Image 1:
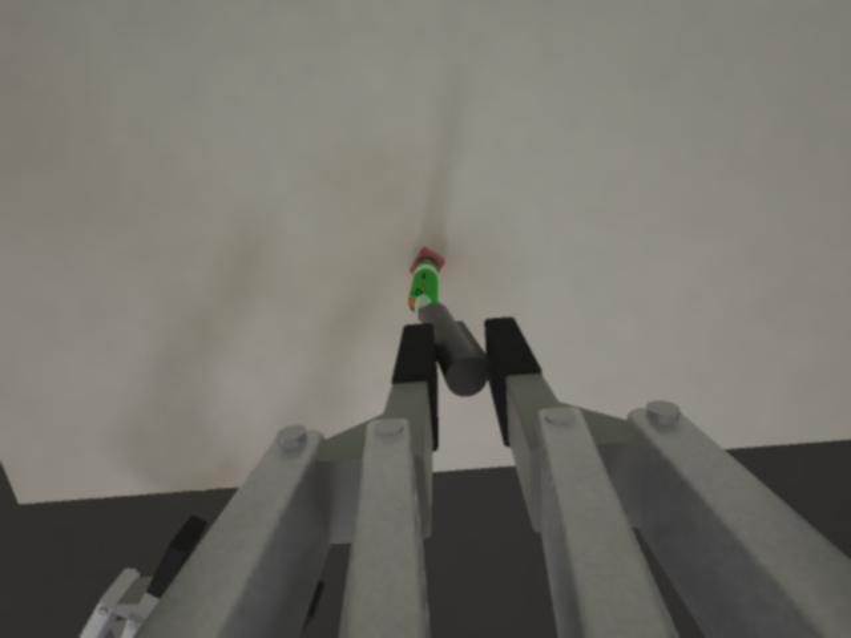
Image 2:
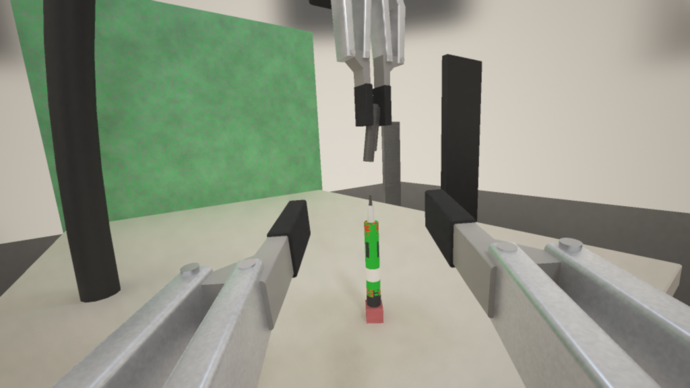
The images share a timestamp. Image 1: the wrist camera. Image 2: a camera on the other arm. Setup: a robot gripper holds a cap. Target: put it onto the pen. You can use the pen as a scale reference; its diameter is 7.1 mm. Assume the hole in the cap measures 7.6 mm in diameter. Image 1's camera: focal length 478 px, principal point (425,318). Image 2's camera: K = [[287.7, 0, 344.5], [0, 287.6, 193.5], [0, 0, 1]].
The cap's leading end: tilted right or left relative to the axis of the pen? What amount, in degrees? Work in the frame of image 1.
9° left
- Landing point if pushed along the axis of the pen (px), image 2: (369,192)
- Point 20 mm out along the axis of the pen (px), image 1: (419,334)
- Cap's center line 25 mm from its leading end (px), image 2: (370,134)
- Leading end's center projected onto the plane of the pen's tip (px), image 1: (435,295)
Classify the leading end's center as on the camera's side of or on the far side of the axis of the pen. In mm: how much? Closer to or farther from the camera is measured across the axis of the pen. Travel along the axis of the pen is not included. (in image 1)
10.1 mm to the camera's side
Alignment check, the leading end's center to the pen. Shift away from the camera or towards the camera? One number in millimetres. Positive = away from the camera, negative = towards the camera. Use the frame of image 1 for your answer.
10.1
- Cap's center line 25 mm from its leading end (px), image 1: (447,340)
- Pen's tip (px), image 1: (421,318)
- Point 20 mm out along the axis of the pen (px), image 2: (369,172)
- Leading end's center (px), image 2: (368,161)
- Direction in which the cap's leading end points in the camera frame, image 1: [-0.13, -0.28, 0.95]
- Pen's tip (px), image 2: (370,194)
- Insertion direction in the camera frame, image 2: [0.05, 0.98, 0.17]
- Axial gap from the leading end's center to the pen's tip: 29.3 mm
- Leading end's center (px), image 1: (434,316)
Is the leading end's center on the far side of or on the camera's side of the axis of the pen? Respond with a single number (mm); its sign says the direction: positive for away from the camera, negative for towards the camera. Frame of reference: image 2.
11.2
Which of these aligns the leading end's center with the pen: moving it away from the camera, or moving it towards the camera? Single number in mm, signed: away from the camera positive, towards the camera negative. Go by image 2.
-11.2
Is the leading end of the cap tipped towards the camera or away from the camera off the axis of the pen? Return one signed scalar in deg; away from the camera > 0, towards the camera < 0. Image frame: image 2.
-5
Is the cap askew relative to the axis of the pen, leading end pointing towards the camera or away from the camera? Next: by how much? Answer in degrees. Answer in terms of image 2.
5° towards
